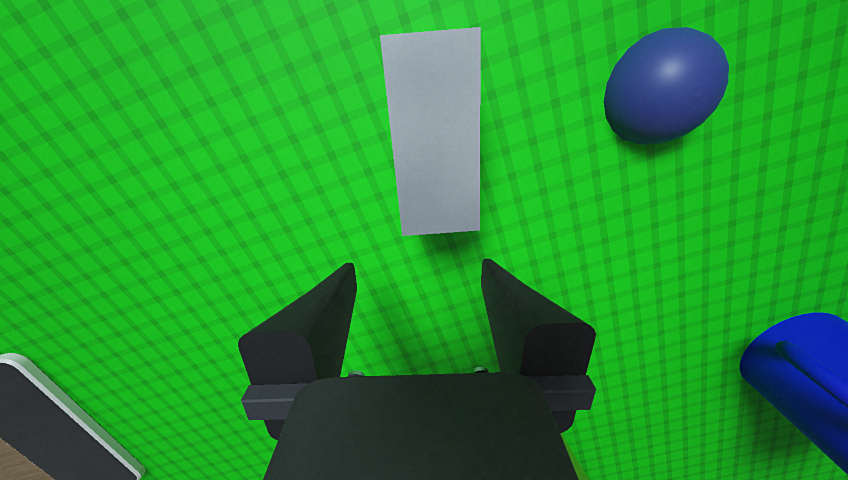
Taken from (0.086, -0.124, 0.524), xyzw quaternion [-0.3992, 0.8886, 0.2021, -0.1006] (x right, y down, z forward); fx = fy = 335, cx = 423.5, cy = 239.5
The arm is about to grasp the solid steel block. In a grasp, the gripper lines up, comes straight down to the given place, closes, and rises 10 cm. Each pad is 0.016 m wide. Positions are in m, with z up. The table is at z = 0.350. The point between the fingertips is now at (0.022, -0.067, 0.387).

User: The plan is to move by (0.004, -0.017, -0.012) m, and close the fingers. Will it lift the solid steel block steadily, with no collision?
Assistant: No.
